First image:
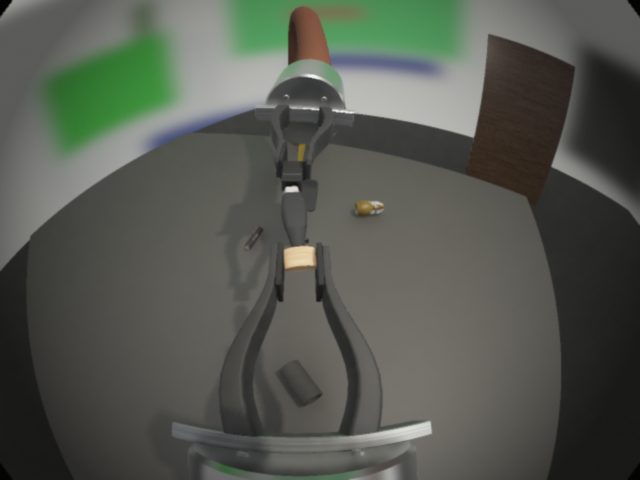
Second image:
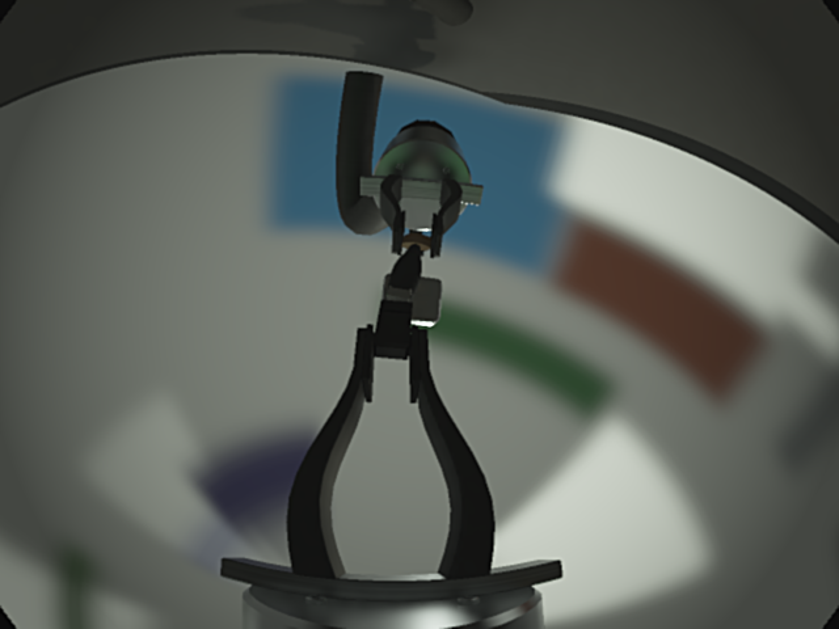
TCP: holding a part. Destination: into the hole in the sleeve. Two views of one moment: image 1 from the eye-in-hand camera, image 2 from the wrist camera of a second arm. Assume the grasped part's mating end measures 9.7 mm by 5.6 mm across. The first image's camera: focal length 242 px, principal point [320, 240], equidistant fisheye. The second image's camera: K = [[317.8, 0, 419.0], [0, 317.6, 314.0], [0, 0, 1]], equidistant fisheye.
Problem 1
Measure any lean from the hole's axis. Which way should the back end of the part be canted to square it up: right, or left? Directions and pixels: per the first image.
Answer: It should be canted left.

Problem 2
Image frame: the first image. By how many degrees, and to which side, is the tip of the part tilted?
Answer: 7° to the left
